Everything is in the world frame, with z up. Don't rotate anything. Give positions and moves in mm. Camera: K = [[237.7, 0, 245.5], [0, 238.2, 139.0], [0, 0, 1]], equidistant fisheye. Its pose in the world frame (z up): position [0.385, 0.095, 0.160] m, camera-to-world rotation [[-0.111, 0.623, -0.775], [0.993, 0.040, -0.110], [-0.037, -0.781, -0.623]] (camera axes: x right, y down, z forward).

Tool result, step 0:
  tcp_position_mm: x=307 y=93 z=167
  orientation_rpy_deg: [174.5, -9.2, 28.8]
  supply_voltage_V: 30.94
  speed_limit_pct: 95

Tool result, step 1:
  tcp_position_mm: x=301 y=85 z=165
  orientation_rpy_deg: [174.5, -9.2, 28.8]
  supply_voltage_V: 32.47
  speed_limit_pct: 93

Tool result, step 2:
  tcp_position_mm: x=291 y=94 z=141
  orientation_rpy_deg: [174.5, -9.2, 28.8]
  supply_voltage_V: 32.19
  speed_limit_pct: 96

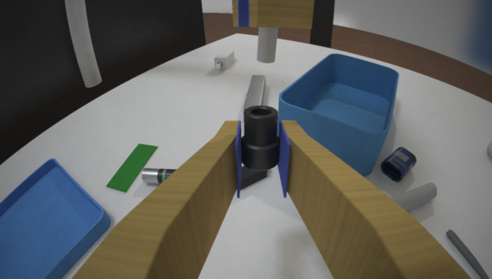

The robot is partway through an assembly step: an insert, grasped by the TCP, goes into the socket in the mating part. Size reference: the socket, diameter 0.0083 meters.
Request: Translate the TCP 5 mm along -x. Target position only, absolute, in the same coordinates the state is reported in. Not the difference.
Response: x=286 y=94 z=141

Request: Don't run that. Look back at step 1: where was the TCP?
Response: x=301 y=85 z=165

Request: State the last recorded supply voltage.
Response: 32.19 V

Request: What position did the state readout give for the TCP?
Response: x=291 y=94 z=141
